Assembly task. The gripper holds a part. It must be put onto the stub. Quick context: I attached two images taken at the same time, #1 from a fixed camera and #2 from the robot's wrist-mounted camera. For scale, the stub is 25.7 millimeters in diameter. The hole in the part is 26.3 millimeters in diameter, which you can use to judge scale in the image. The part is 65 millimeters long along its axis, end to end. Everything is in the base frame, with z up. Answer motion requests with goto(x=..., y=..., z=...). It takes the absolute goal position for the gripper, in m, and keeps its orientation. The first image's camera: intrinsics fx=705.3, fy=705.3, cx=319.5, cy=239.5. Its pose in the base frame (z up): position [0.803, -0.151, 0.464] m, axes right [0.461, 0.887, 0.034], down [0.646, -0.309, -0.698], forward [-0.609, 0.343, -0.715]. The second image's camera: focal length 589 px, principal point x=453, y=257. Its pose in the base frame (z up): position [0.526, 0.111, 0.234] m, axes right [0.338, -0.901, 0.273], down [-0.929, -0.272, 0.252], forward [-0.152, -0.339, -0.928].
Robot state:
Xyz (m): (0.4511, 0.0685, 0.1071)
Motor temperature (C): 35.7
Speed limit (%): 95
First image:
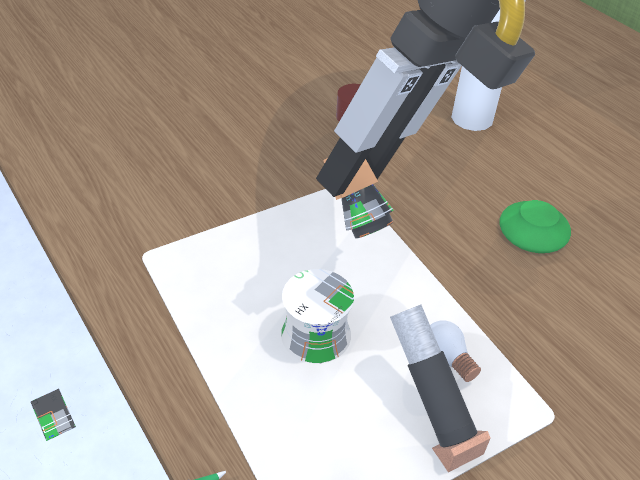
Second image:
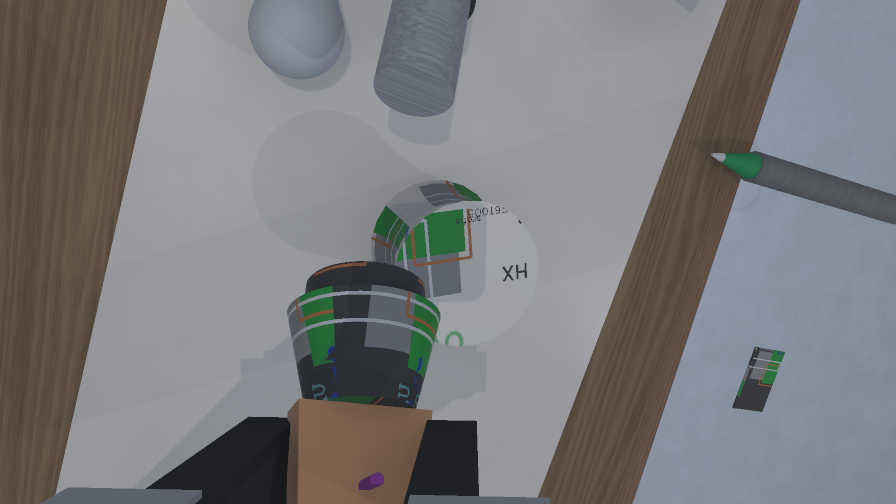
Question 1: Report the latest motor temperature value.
35.7 C
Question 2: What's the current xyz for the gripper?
(0.4511, 0.0685, 0.1071)
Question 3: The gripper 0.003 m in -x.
goto(x=0.4481, y=0.0685, z=0.1071)
